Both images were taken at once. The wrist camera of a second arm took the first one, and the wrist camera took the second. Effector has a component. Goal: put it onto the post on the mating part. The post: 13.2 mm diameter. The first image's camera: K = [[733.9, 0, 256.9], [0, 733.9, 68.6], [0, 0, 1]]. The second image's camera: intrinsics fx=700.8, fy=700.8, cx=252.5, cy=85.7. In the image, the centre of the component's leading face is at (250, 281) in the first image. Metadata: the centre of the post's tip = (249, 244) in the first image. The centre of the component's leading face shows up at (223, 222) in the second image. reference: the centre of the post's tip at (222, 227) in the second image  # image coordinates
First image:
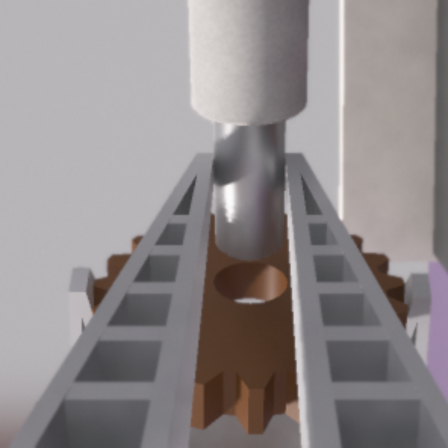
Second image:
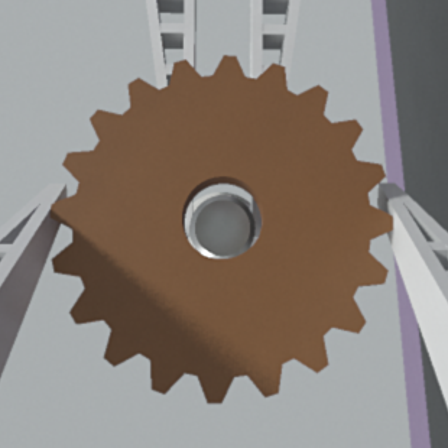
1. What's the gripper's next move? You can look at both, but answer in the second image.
Swing the component's rear end 2° down in the image, pivoting on its leading end. Shift the component 1 mm down in the image. Then slide it straight on.
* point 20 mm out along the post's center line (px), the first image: (250, 331)
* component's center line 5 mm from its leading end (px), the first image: (250, 304)
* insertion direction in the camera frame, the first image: [0.00, -0.95, -0.31]
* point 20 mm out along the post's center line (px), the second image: (223, 220)
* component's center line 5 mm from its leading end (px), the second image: (223, 219)
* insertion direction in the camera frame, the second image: [-0.05, 0.26, 0.97]
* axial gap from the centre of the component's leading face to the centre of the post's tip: 8 mm
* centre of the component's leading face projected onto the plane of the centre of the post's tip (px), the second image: (223, 225)
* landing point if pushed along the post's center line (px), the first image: (250, 246)
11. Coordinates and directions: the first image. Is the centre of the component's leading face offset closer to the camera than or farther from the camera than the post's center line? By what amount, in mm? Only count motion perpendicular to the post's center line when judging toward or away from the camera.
closer, 1 mm
